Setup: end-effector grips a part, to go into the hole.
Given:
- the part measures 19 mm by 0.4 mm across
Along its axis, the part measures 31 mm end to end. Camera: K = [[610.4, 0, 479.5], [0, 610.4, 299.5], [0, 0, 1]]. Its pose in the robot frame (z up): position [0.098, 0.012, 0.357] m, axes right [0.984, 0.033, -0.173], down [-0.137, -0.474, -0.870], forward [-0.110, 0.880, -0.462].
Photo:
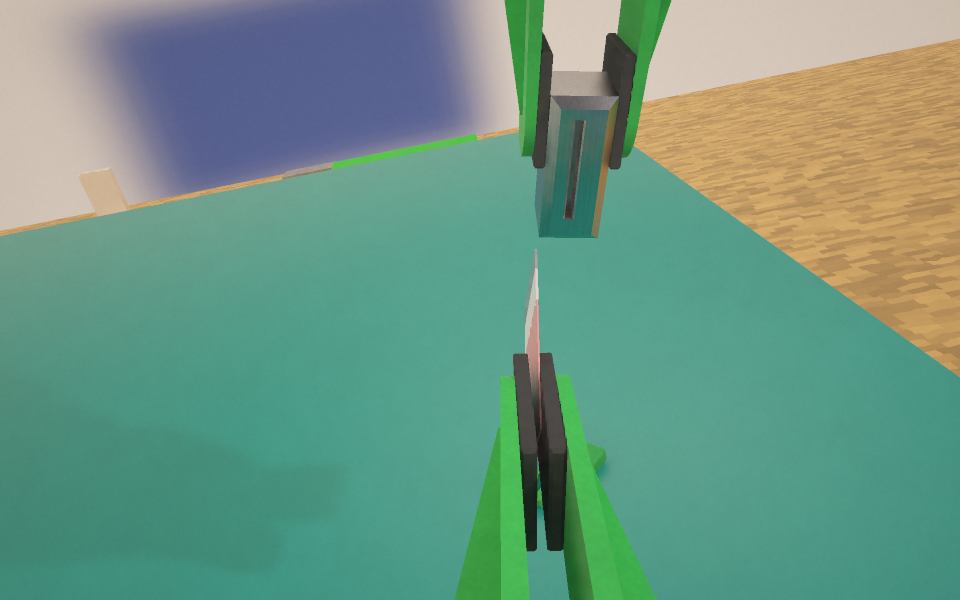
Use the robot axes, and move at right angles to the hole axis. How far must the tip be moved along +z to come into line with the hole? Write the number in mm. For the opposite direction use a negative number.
+9.9
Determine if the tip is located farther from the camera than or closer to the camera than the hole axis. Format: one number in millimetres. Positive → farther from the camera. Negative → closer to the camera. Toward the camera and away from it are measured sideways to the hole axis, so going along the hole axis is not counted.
+9.5
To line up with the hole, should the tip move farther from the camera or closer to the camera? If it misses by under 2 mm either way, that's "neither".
Closer
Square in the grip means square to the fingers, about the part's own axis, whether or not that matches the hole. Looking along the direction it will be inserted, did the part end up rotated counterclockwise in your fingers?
No
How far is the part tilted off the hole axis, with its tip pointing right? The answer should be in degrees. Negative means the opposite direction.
+6
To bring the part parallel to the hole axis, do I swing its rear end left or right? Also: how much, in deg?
6° right
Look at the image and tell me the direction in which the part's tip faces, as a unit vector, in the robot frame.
[0.08, 0.87, 0.48]
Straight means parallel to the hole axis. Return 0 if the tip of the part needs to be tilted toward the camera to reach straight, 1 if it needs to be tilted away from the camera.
1
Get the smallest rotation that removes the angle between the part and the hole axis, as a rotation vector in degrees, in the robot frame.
[-19, -1, 5]
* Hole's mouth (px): (574, 172)
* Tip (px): (530, 281)
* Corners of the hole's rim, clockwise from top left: (575, 121), (584, 121), (572, 218), (564, 218)
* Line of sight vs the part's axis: 56°
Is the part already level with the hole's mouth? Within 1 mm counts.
No
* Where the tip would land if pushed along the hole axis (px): (524, 225)
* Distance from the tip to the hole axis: 14.8 mm
